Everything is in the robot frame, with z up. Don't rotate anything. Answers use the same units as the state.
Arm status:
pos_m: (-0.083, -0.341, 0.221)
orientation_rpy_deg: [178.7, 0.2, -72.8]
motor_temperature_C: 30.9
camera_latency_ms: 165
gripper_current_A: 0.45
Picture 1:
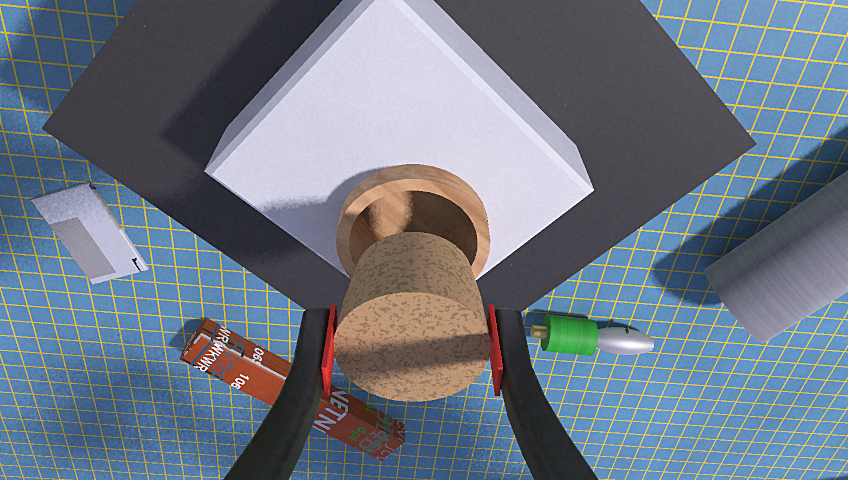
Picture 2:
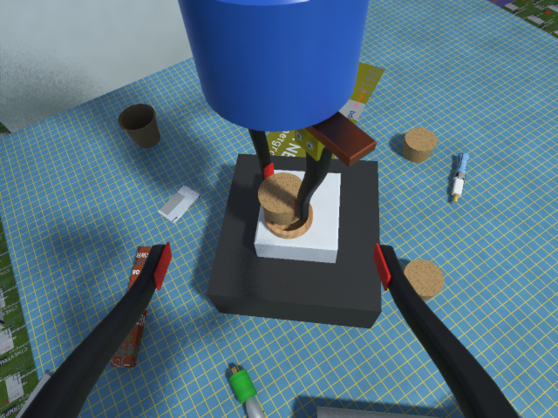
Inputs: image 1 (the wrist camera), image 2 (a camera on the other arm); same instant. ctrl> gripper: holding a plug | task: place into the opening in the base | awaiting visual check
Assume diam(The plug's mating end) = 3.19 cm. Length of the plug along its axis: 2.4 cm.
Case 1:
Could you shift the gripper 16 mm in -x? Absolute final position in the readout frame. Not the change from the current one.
(-0.099, -0.341, 0.221)

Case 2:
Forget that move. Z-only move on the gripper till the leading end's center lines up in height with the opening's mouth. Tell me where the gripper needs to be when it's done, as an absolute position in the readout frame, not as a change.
(-0.083, -0.341, 0.212)

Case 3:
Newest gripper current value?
0.45 A
